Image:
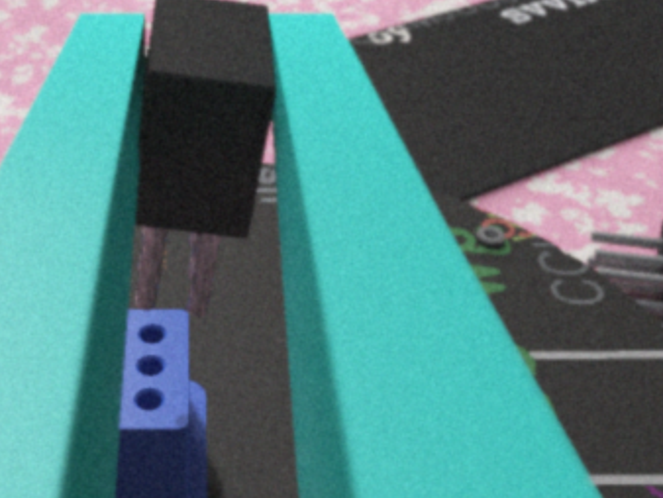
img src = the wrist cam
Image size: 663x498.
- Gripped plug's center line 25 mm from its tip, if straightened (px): (169, 51)
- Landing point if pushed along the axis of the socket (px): (174, 391)
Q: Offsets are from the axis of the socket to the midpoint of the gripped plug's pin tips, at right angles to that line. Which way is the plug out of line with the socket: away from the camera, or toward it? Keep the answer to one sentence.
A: It is out of line toward the camera.
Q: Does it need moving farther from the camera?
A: Yes.
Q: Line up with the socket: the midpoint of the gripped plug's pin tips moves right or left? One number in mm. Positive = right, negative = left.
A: -5.0
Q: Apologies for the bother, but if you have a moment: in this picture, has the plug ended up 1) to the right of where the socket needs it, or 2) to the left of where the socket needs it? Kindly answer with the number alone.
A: 1
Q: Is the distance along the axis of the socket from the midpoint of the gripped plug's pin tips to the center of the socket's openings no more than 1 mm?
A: No
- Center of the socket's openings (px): (127, 365)
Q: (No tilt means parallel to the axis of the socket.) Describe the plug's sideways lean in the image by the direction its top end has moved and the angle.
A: Right, 8°
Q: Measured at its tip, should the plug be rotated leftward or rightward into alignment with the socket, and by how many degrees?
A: Rightward, 8°
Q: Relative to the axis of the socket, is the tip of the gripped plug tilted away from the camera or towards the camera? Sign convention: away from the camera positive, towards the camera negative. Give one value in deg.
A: 2
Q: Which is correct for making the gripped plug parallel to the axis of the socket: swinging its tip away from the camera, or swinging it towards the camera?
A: Towards
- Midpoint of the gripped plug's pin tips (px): (172, 272)
